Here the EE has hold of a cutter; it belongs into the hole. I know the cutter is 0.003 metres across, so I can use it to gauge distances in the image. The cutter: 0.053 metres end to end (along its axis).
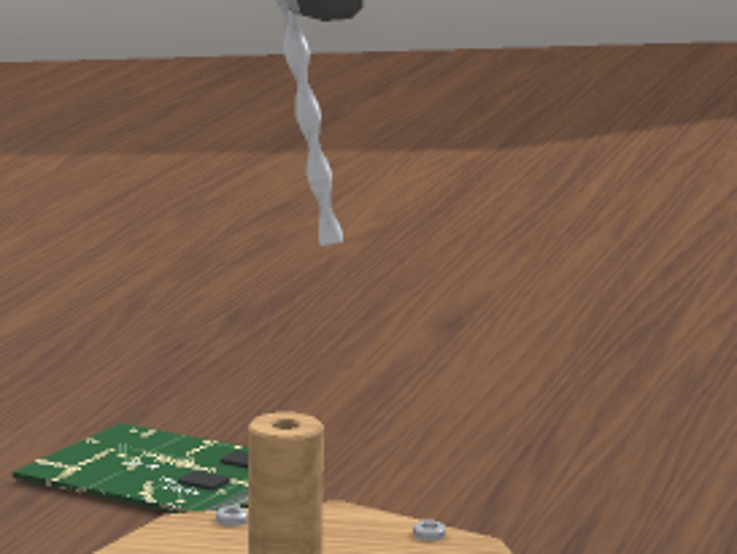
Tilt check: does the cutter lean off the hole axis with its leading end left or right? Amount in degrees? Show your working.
Leading end at (332, 243)
20 mm back along its center line: (301, 78)
If it were straight, that would be at (334, 77)
The difference has a component of 32.2 px left
At about 8.37 px/mm, that's 32.2 / 8.37 = 3.8 mm
Its rear end leans asin(3.8 / 20) = 11° that way, so its leading end points right
Answer: right, 11°
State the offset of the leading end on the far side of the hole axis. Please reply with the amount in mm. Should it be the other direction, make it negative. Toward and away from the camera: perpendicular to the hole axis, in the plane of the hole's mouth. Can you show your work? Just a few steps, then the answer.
Leading end at (332, 243), hole at (285, 424)
Gap along the axis ≈ 23.1 mm
Pushed straight in, it lands at (330, 423)
Its miss has a component of 1.5 px farther from the camera
Scale that way ≈ 2.71 px/mm
Offset = 1.5 / 2.71 = 0.6 mm
Answer: +0.6
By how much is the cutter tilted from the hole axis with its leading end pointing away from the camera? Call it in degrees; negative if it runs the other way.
-18
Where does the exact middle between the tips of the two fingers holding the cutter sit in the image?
(281, 4)
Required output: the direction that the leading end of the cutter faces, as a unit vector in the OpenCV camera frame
[0.18, 0.97, 0.14]
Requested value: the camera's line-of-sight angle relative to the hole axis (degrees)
70°
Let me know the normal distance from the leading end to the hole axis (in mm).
5.6 mm
